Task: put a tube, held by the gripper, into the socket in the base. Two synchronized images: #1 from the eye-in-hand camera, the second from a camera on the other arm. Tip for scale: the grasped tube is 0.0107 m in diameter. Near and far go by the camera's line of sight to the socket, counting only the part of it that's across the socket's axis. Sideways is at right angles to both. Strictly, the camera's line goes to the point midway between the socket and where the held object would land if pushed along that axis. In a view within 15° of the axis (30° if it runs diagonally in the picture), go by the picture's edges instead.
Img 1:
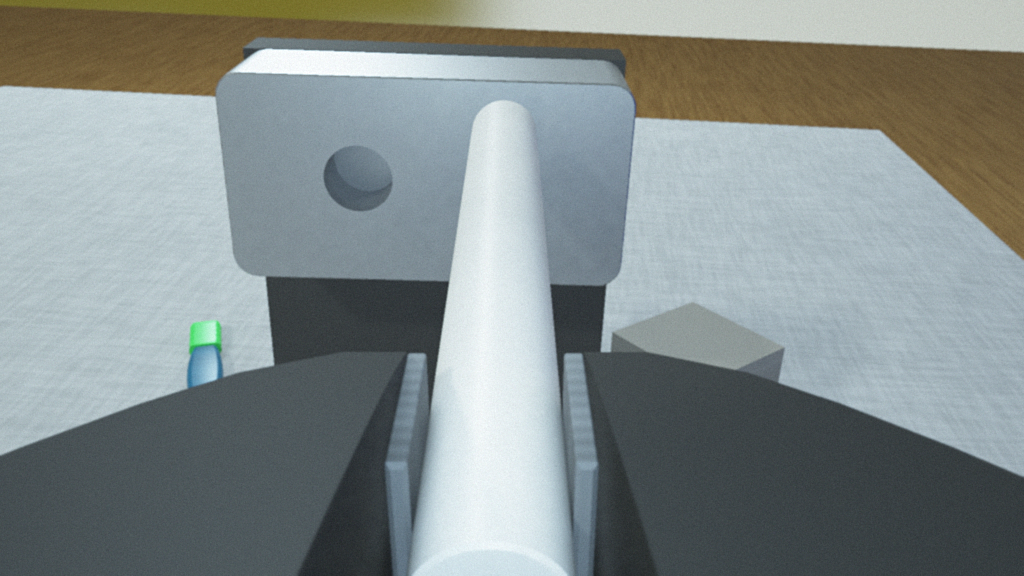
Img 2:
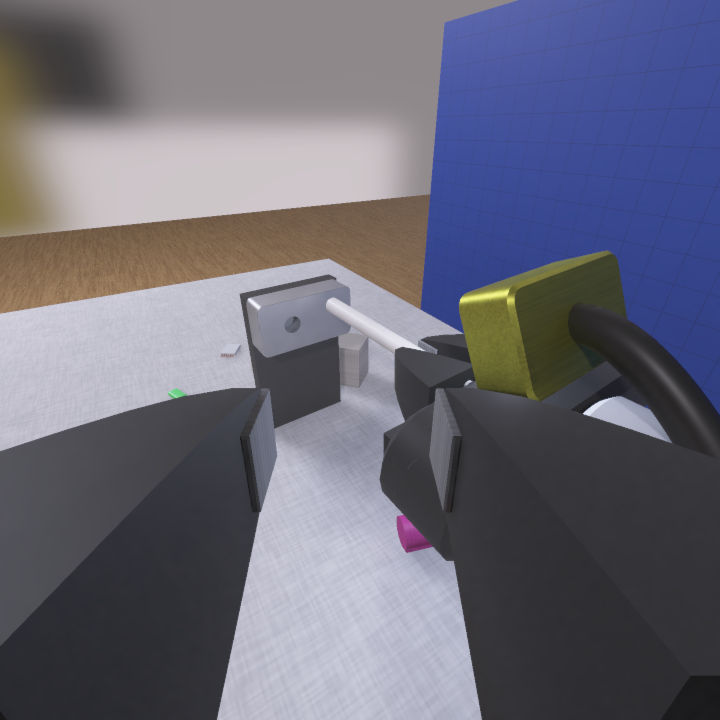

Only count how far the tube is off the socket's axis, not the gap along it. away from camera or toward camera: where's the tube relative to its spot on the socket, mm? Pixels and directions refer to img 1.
toward camera, 19.9 mm
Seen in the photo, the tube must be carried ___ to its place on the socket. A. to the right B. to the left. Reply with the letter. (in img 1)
B
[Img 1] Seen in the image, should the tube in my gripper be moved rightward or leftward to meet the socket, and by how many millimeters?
Leftward, 22.3 mm
